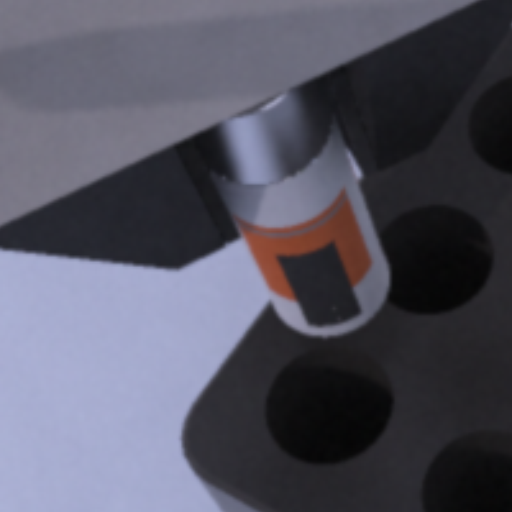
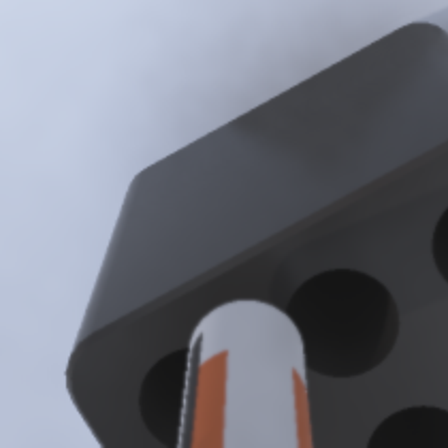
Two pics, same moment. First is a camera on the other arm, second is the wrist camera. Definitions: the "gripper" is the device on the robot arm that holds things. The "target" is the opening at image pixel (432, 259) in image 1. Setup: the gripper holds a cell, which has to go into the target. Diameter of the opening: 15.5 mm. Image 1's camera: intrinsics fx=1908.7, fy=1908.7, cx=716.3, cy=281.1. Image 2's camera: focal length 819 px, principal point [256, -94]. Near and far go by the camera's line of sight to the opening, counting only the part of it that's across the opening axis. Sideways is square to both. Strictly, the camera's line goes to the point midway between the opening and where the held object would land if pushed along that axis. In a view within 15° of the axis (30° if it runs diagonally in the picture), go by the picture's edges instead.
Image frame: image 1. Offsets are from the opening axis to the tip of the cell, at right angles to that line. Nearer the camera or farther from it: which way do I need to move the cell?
Farther from it.

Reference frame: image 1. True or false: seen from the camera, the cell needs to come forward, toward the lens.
False

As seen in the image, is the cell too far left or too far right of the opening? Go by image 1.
Too far left

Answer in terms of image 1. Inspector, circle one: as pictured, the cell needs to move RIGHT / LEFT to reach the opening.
Right

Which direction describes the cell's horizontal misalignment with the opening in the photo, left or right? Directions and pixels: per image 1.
Left
